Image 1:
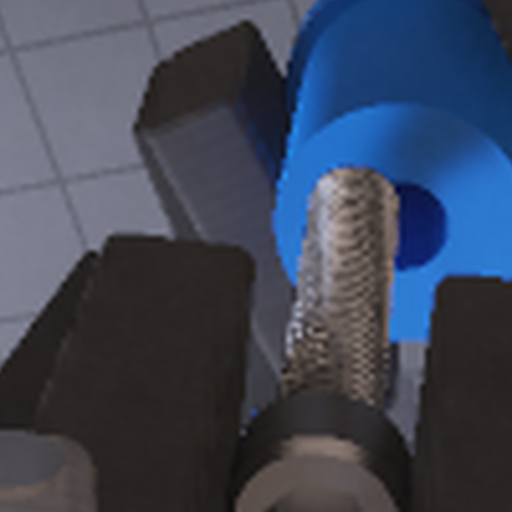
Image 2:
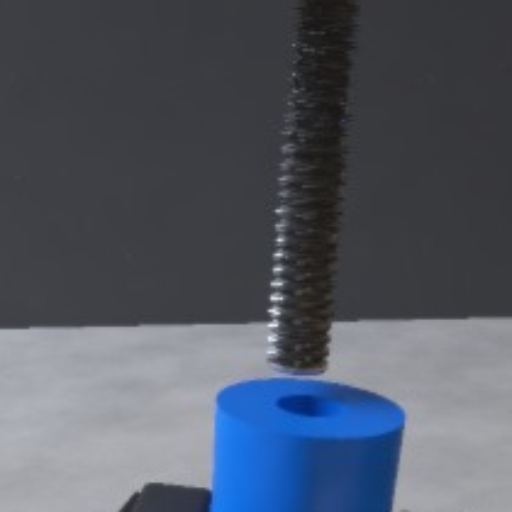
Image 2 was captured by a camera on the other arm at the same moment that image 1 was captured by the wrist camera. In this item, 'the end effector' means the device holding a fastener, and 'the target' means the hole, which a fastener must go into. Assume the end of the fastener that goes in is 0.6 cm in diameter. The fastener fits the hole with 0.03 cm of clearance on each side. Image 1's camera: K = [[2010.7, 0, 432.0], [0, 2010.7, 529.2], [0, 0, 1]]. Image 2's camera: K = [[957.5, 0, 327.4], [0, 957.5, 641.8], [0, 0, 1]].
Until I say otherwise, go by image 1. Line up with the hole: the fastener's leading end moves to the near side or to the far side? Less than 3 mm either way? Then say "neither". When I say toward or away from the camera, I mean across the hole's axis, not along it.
neither
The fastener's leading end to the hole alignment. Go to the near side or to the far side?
far side
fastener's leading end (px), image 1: (354, 203)
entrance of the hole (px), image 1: (401, 226)
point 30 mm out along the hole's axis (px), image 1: (384, 437)
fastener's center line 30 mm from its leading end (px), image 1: (329, 415)
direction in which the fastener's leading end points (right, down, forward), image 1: [0.01, -0.52, 0.85]
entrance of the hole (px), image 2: (311, 405)
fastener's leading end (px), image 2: (296, 367)
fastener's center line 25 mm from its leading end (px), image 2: (324, 55)
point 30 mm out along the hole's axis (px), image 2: (347, 16)
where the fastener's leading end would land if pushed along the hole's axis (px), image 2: (294, 392)
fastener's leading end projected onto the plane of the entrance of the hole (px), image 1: (356, 190)
